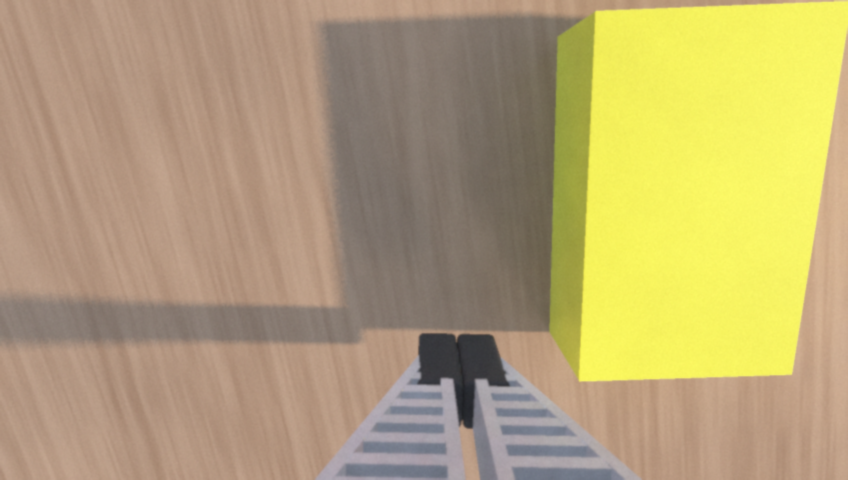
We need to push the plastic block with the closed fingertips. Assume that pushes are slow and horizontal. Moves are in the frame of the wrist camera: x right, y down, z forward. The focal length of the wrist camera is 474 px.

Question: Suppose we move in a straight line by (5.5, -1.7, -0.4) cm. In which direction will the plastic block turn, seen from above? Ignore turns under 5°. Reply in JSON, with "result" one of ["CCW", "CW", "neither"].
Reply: {"result": "CCW"}

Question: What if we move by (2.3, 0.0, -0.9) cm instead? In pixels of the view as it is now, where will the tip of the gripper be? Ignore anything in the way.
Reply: (549, 361)

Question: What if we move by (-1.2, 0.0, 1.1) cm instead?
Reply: (411, 344)

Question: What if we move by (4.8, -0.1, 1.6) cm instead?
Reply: (607, 336)
